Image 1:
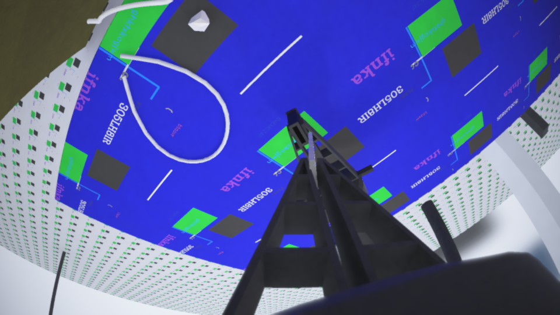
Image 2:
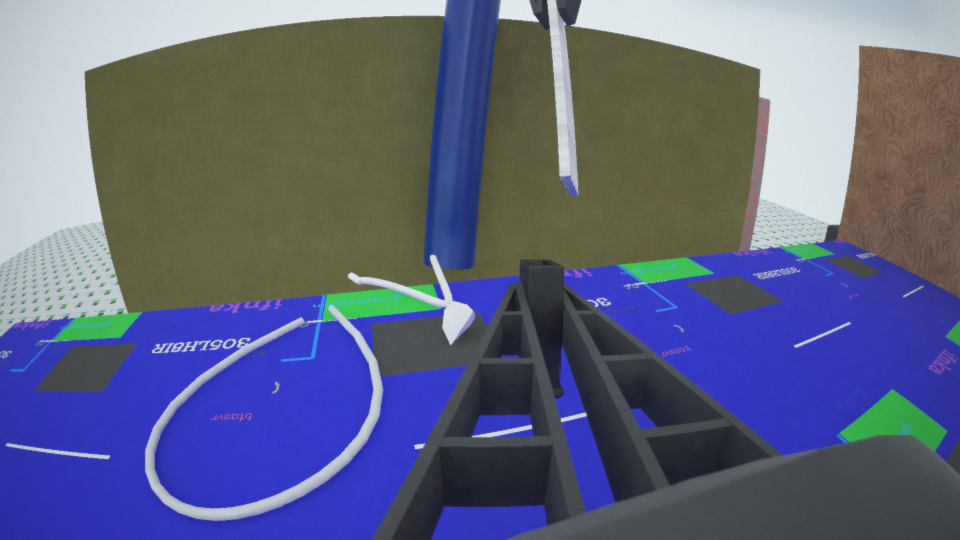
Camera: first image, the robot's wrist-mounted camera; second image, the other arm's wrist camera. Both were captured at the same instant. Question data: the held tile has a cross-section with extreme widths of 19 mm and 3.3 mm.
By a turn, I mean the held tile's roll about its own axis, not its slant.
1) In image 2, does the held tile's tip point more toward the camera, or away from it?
toward
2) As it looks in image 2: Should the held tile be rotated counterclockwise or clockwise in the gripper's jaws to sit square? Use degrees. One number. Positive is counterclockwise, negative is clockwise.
9
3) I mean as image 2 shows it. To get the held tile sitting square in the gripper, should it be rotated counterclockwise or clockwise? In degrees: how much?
counterclockwise, 9 degrees
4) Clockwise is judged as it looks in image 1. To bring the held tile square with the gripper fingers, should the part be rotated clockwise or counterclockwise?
clockwise
